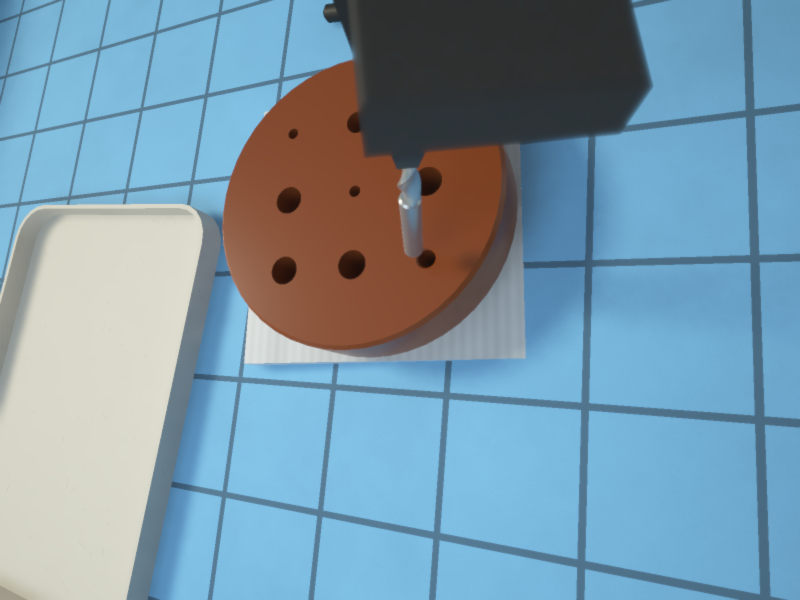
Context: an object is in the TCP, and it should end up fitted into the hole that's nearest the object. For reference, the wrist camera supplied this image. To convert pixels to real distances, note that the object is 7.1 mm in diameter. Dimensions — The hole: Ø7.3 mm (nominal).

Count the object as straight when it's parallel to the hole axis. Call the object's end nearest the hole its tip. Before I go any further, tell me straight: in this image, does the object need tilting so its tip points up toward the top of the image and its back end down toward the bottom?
Yes

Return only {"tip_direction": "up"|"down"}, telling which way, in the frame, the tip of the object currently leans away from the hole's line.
{"tip_direction": "down"}

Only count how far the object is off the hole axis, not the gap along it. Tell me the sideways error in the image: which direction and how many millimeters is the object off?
Left, 1.3 mm

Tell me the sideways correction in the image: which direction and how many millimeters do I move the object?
Right, 1.3 mm

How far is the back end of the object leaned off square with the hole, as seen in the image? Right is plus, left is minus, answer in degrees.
18°
